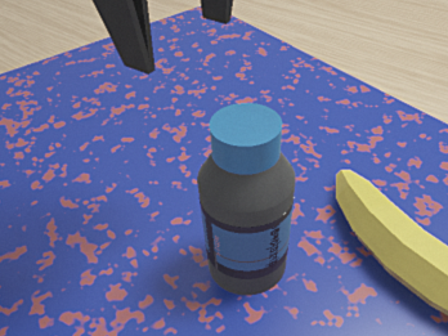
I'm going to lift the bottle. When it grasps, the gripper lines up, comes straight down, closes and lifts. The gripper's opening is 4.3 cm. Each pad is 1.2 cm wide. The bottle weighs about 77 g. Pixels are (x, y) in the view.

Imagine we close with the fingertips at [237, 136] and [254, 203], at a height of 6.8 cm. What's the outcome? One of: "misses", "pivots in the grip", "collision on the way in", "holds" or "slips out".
holds
